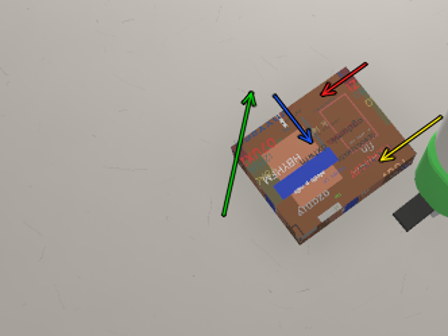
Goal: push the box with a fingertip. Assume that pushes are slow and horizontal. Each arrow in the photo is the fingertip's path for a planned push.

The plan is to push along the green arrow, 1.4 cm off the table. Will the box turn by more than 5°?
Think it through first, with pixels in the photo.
The push goes from (223, 215) to (251, 93).
In the photo, it goes mostly up.
The center of mass is at (322, 155).
The push's line passes left of the center of mass.
Pushing up, left of the center of mass, turns it clockwise.
Answer: Yes
